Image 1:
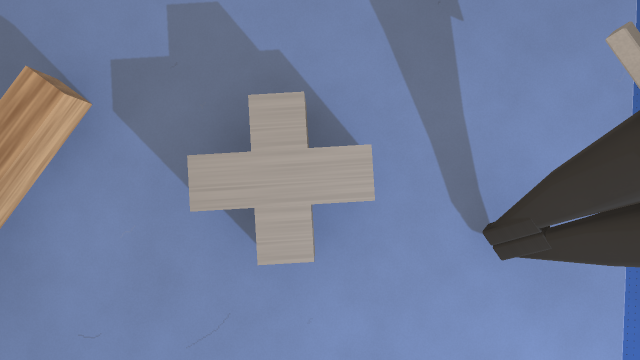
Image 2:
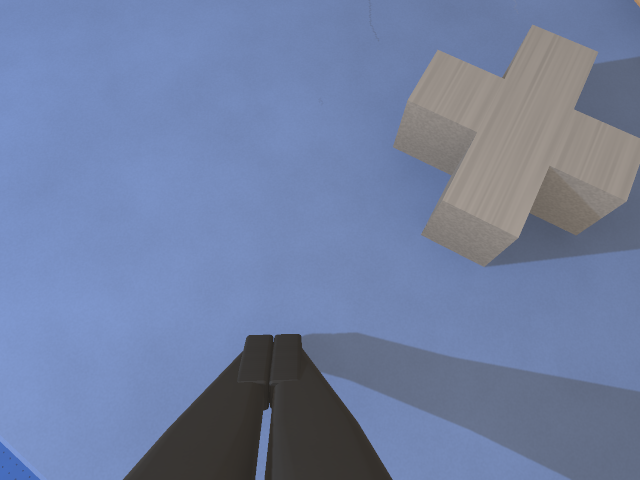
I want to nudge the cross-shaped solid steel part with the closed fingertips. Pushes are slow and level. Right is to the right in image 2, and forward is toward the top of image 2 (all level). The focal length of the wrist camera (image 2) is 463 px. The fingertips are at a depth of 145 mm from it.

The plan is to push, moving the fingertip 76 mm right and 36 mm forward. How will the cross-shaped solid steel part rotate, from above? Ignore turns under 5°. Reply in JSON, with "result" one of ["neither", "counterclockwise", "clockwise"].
{"result": "counterclockwise"}
